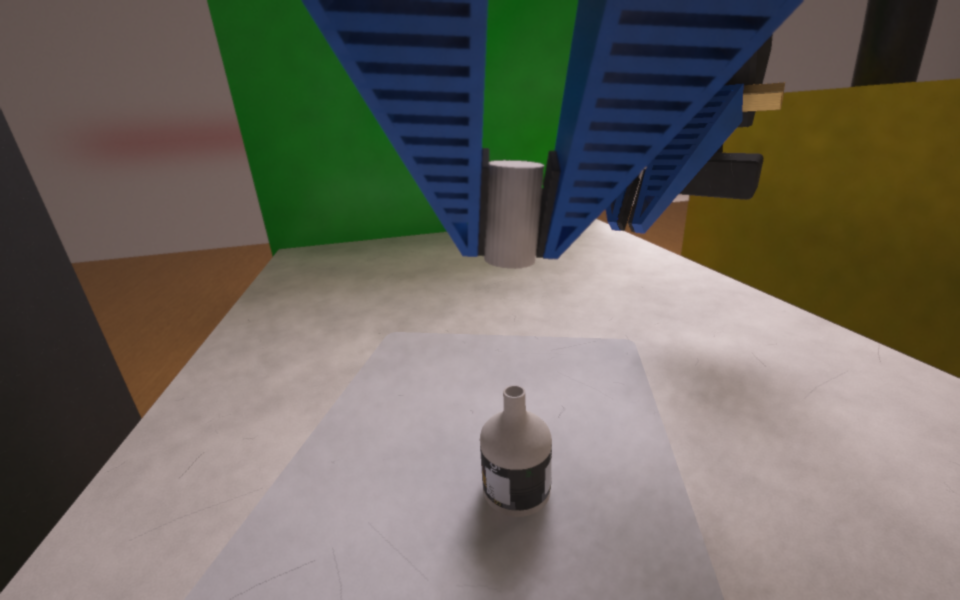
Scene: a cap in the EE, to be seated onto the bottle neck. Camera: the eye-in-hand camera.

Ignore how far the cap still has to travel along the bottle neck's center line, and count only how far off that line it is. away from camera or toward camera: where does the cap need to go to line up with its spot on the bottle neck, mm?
away from camera, 21.6 mm
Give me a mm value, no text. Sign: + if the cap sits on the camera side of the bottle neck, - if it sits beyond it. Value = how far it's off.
21.6
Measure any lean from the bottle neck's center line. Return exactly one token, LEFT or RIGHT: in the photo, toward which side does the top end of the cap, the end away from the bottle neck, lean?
RIGHT
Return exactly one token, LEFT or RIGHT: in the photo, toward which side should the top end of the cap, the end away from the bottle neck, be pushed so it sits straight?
LEFT
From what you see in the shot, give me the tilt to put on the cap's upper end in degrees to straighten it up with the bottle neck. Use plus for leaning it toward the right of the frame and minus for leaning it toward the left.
-5°
